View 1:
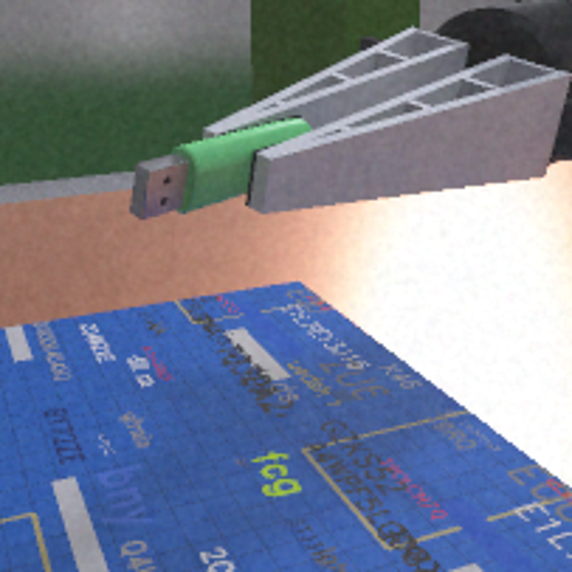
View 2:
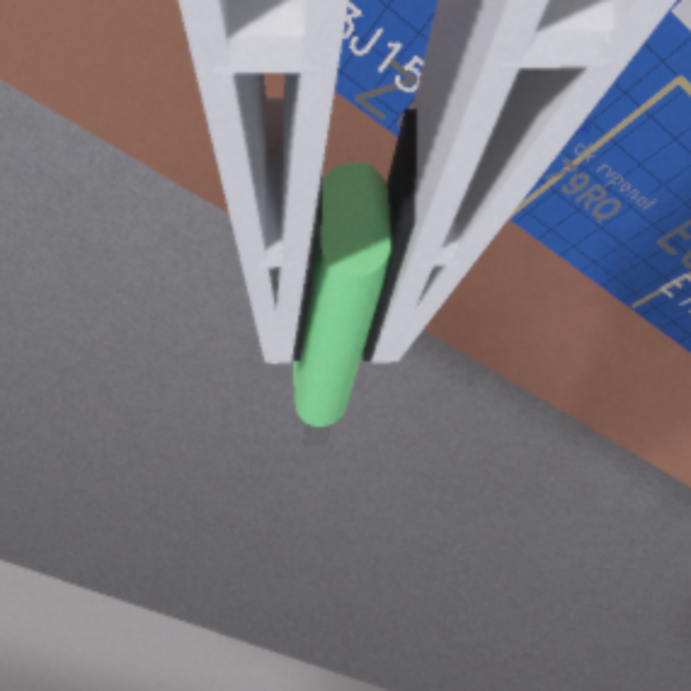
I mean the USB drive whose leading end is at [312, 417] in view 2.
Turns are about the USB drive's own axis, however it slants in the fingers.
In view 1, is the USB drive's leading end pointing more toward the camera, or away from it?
Toward
